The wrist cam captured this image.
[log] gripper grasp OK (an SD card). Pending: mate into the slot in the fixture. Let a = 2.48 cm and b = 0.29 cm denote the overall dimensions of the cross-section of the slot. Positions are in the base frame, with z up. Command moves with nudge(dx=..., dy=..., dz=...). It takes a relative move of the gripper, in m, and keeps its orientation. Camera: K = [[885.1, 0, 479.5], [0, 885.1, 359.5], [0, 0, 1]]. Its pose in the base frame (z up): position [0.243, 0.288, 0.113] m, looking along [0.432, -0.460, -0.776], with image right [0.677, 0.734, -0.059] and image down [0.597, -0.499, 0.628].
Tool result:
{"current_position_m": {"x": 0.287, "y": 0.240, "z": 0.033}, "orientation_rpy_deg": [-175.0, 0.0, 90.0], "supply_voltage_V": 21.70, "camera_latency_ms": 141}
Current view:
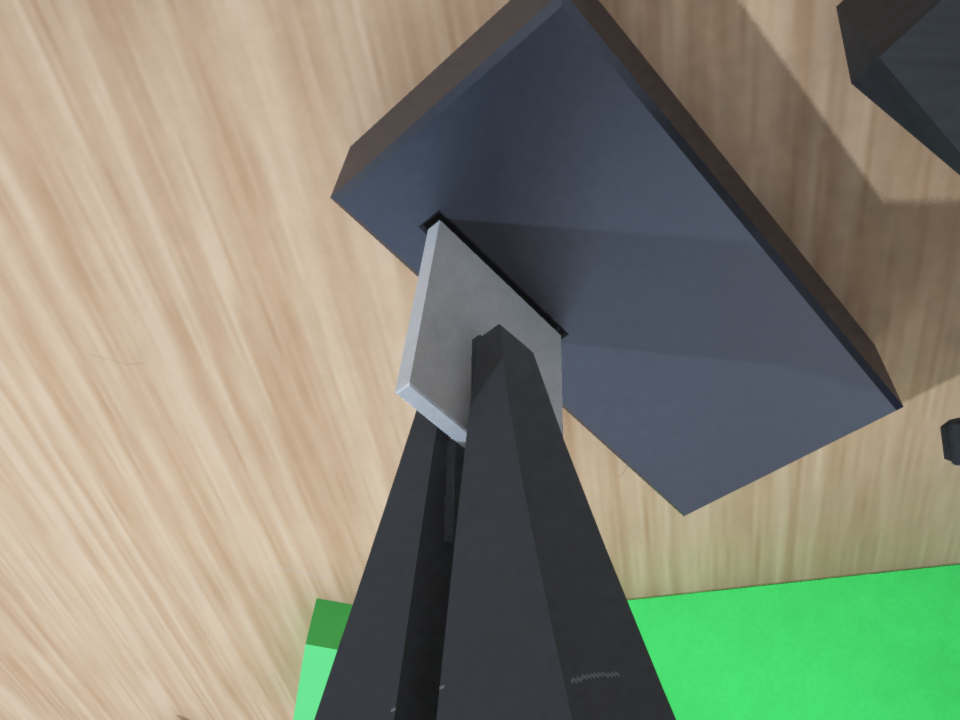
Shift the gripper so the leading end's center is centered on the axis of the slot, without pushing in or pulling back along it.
nudge(dx=0.000, dy=0.000, dz=0.000)
